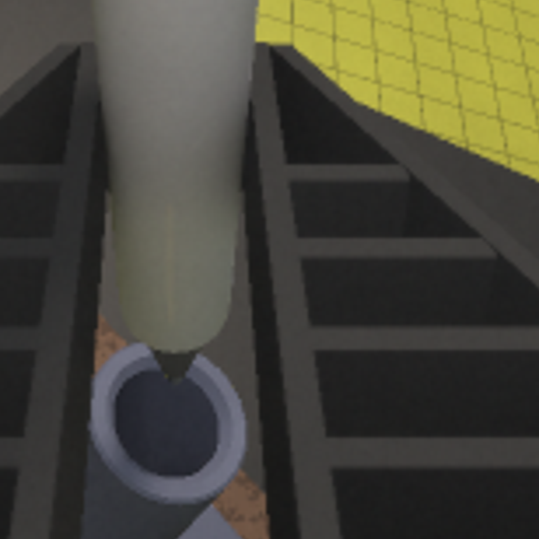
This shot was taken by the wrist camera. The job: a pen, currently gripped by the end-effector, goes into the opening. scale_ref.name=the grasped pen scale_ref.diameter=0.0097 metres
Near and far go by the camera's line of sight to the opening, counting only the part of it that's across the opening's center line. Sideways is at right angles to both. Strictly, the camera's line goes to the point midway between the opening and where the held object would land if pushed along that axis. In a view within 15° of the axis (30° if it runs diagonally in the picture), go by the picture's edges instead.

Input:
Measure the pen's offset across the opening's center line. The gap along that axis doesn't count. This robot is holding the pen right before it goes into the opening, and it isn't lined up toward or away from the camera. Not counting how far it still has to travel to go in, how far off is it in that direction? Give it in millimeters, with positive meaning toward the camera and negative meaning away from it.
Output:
-2.5 mm
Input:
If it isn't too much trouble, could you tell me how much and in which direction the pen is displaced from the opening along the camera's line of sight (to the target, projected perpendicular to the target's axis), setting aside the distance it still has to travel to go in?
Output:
2.5 mm away from the camera
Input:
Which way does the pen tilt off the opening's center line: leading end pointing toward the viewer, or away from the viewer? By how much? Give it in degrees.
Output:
19° away
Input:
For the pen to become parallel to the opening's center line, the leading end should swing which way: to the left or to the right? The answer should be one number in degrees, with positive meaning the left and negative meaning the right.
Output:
12
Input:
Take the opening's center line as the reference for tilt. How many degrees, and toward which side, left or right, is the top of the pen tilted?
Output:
12 degrees, left
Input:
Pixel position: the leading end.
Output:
(174, 381)
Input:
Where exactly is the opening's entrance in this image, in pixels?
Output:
(170, 417)
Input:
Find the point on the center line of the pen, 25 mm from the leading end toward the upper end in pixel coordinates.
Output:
(174, 280)
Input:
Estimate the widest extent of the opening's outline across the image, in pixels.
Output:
117
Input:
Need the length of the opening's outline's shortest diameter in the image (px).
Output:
99
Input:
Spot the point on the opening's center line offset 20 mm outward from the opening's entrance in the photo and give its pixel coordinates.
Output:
(246, 320)
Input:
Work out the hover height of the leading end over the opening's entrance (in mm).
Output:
1.6
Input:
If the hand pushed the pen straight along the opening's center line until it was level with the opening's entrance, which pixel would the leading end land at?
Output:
(169, 388)
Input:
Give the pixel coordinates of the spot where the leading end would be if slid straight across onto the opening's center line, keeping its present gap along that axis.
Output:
(175, 410)
